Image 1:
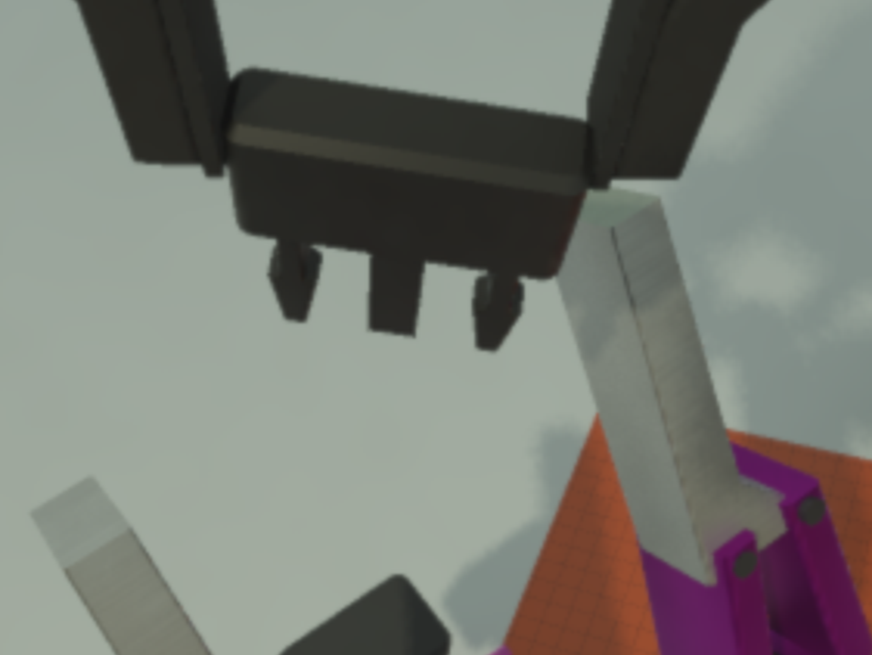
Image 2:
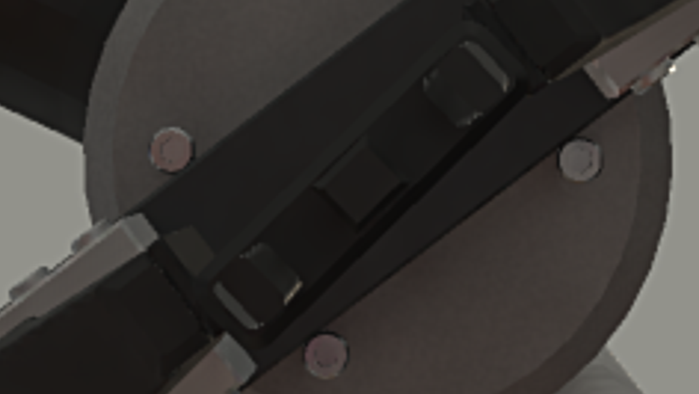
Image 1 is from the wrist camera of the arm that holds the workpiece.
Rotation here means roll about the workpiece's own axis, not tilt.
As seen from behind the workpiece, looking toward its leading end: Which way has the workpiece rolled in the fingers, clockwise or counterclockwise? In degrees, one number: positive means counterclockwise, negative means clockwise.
-6.7
